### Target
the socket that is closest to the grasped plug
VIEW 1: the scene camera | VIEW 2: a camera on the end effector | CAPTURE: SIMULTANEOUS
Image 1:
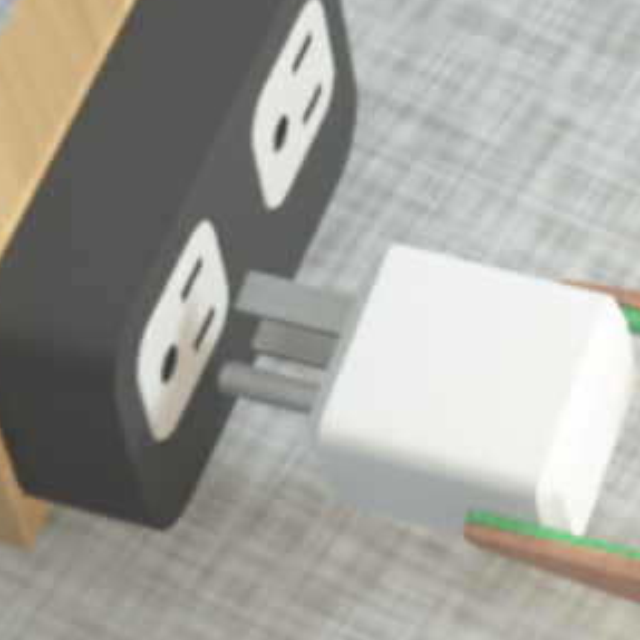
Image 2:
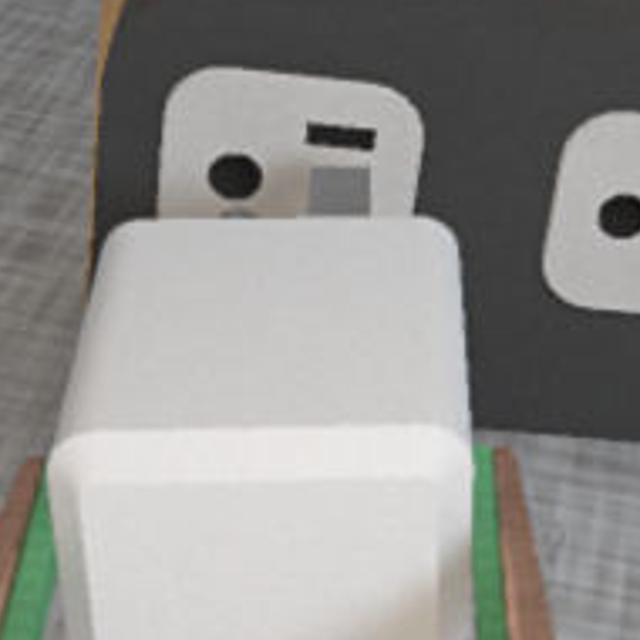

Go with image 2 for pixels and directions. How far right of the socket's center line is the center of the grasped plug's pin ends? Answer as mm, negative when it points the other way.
1.0
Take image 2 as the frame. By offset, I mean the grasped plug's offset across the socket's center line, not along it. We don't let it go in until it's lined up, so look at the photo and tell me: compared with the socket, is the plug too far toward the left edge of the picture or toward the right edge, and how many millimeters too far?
Toward the right edge, 1.0 mm
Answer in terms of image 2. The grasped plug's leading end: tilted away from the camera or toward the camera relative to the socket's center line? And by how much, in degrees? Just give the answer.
0°
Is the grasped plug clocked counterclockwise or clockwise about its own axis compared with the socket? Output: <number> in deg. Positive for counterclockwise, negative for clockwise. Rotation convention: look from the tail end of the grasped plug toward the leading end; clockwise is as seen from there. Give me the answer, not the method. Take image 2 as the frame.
8
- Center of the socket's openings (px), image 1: (184, 332)
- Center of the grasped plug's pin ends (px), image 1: (237, 341)
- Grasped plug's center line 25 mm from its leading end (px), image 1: (397, 381)
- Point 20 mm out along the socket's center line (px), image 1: (312, 364)
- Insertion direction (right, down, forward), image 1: [-0.95, -0.23, 0.19]
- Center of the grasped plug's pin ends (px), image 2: (294, 223)
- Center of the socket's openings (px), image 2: (288, 182)
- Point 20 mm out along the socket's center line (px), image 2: (279, 279)
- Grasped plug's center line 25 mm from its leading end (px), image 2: (282, 356)
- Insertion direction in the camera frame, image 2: [-0.07, -0.48, 0.87]
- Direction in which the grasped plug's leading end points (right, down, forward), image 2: [-0.07, -0.48, 0.87]
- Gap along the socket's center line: 7.8 mm
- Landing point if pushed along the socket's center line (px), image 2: (297, 187)
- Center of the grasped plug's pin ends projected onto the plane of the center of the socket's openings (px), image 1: (187, 328)
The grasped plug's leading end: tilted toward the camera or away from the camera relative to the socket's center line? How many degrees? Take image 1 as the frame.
0°
